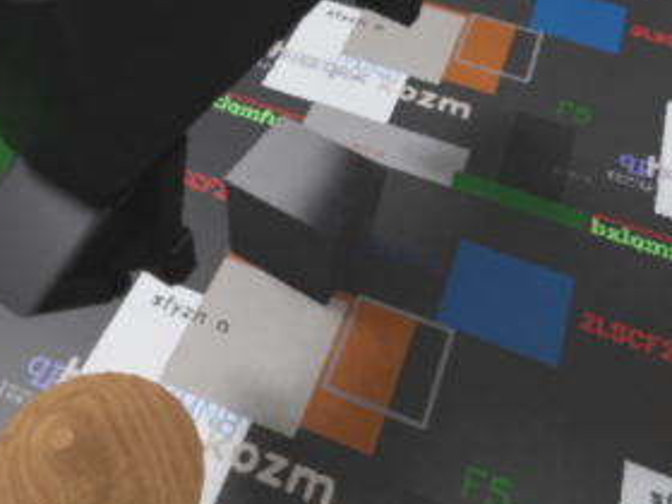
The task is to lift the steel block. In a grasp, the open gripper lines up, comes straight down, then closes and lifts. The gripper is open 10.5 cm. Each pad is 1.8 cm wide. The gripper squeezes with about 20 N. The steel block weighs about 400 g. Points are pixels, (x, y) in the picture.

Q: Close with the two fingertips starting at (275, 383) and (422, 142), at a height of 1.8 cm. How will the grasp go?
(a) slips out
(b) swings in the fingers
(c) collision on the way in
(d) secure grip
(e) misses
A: d
